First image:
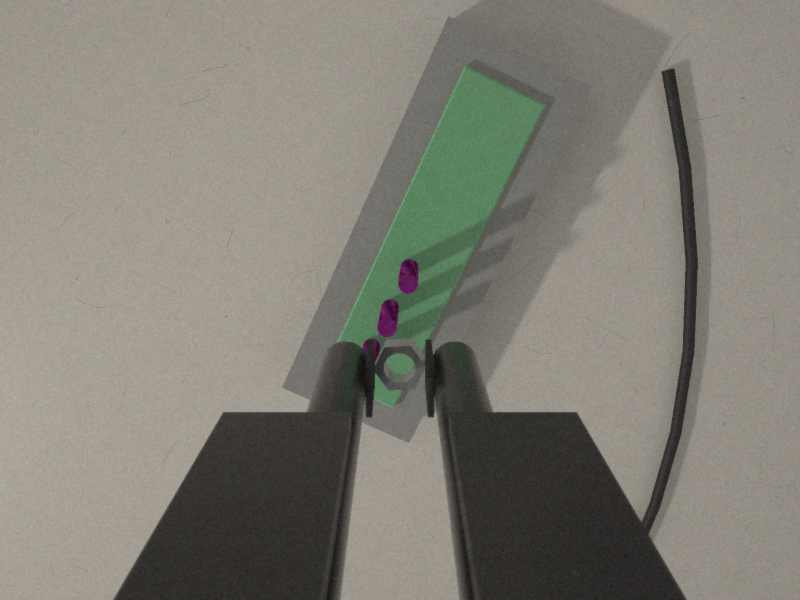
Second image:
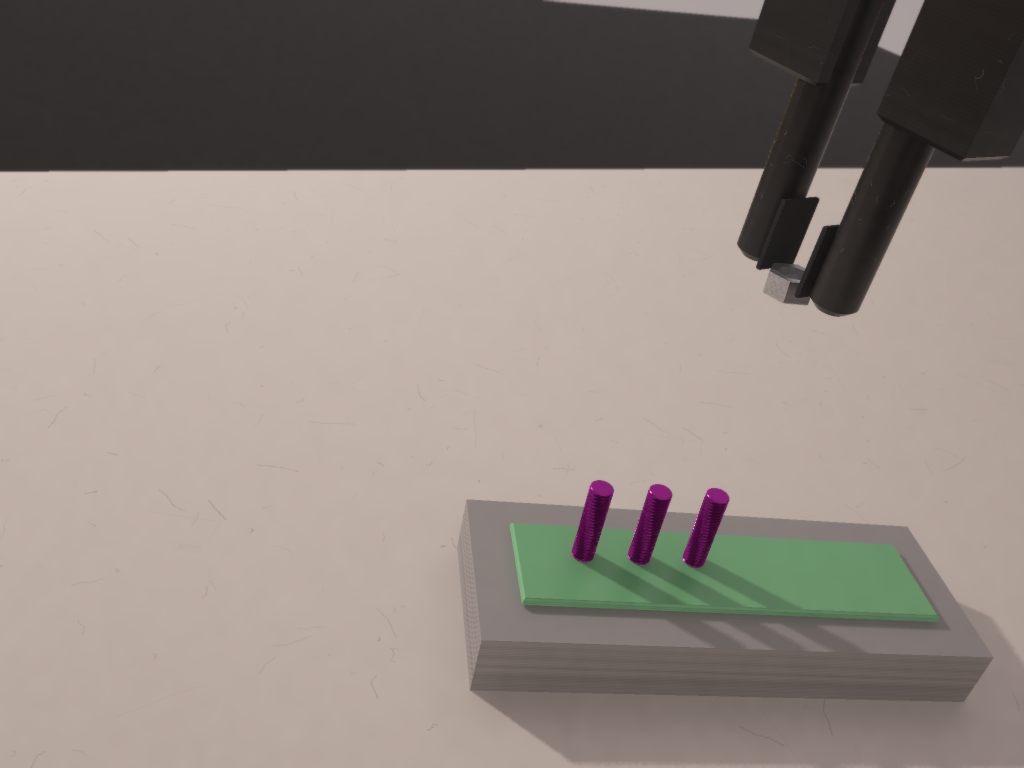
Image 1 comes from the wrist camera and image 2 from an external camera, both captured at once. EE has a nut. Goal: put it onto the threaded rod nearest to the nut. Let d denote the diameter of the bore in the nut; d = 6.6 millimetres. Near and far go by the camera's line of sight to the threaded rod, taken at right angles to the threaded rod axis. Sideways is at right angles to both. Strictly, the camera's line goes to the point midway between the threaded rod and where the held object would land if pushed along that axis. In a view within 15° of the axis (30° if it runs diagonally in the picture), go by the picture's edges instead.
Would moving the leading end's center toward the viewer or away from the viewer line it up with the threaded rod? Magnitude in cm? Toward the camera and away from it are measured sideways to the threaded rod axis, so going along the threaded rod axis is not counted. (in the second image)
0.18 cm away
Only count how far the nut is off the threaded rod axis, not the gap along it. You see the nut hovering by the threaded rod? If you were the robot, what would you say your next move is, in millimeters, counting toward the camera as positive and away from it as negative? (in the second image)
-1.8 mm
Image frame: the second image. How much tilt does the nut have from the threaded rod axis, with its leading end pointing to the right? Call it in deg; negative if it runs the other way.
2
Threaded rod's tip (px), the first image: (407, 284)
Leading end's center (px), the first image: (401, 359)
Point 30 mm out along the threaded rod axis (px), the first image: (405, 313)
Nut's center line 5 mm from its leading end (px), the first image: (399, 368)
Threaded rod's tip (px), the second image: (718, 495)
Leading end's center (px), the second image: (786, 294)
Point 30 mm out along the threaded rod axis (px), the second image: (756, 395)
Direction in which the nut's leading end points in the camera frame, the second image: [-0.14, 0.85, 0.51]
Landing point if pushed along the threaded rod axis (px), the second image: (710, 496)
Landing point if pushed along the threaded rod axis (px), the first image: (407, 292)
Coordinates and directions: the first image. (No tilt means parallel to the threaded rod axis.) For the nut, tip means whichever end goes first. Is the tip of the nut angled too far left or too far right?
Too far right
